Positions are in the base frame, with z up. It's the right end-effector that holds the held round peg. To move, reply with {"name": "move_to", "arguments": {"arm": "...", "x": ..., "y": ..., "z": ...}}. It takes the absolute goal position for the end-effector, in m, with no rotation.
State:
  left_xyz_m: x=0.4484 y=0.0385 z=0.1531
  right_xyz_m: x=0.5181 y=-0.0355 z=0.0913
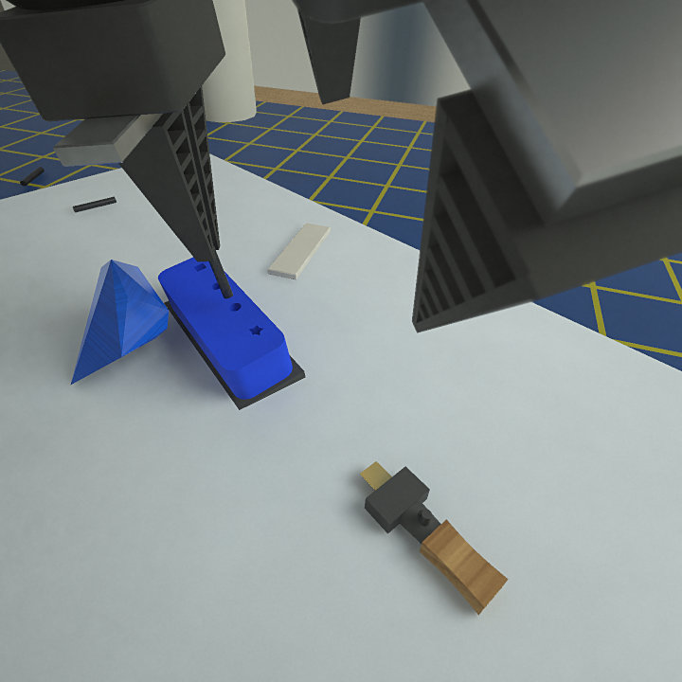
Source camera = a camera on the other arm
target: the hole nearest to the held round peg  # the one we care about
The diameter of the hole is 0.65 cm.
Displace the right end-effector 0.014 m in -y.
{"name": "move_to", "arguments": {"arm": "right", "x": 0.5181, "y": -0.0495, "z": 0.0913}}
